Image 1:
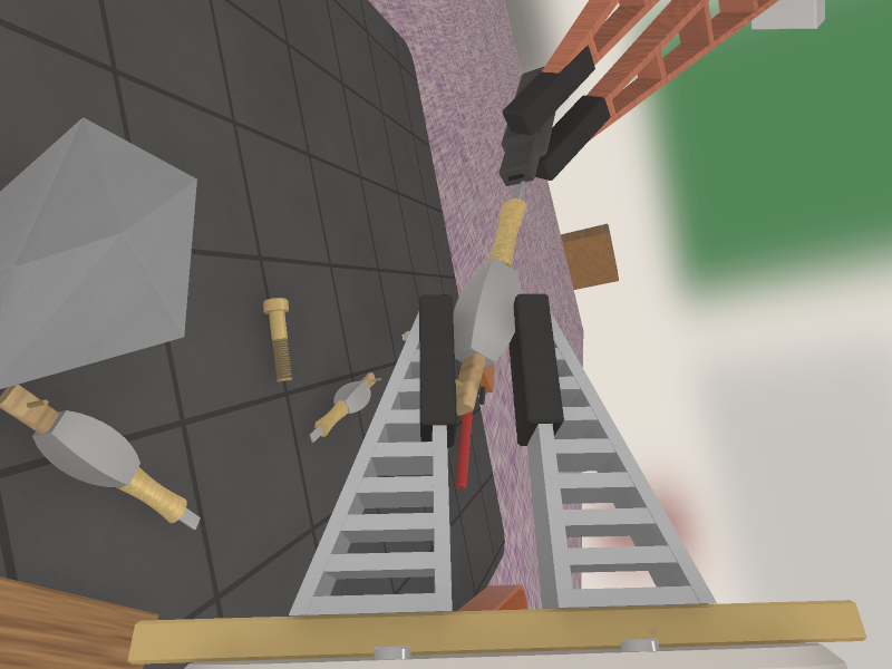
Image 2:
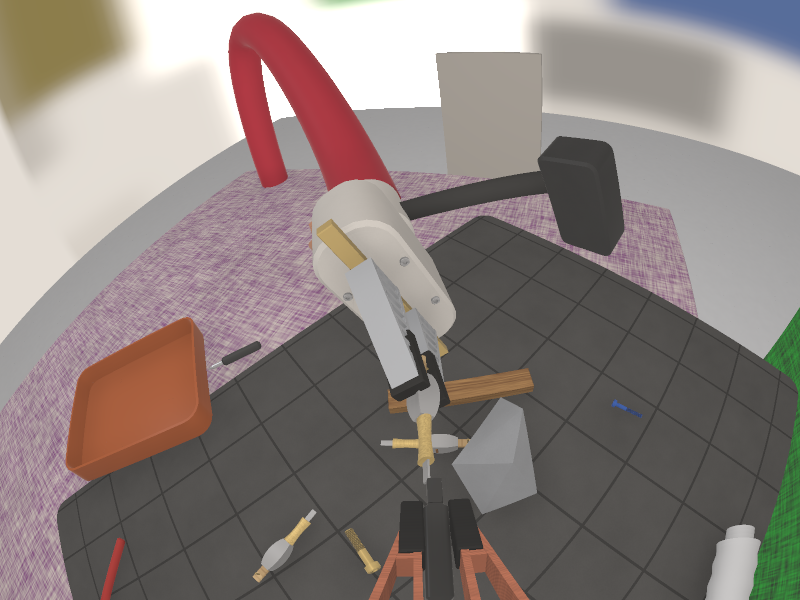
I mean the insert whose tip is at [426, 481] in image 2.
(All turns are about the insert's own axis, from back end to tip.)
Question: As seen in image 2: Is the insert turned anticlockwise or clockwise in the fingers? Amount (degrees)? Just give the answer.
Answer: anticlockwise, 32°
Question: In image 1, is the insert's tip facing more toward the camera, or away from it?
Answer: away
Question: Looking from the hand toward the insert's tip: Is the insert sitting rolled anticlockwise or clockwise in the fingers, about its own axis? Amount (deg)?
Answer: clockwise, 32°
